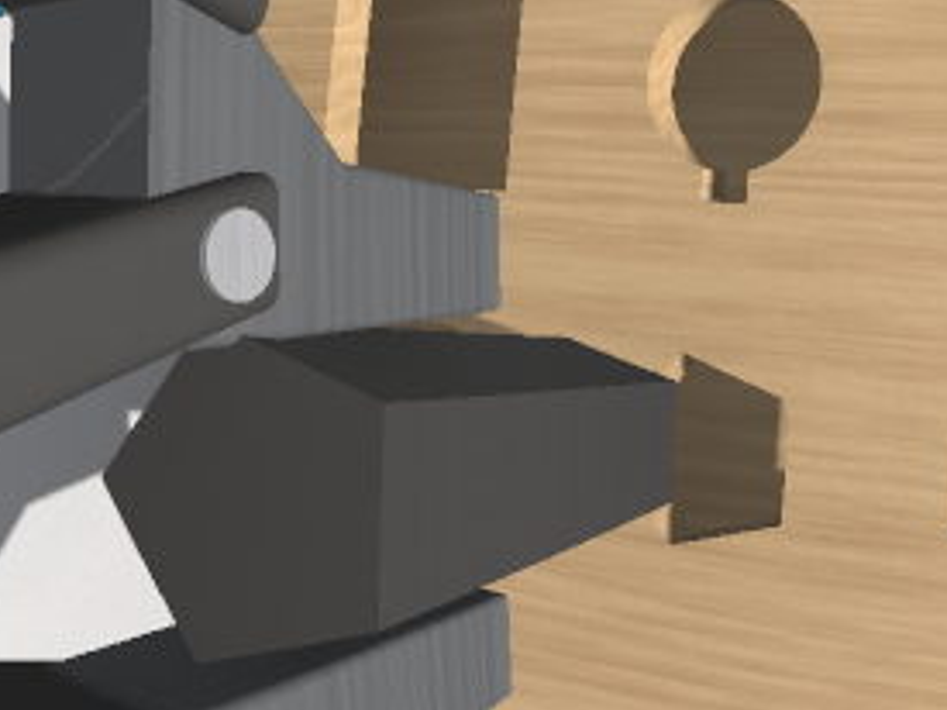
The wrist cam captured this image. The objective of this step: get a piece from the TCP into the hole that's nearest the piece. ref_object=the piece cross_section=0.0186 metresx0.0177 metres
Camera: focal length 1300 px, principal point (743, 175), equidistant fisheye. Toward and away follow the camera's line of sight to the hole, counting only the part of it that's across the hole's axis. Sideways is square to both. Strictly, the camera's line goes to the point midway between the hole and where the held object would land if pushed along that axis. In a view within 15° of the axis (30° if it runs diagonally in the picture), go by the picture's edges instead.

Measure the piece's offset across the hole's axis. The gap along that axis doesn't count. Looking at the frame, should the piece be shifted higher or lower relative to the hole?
Lower
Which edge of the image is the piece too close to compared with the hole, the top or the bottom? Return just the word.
top
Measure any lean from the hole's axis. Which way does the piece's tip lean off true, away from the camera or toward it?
Away
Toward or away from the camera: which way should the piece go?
Toward the camera
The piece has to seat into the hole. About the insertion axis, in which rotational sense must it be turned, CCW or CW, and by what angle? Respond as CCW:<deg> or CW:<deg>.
CW:3
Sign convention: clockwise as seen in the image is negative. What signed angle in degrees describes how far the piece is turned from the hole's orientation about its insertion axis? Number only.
3
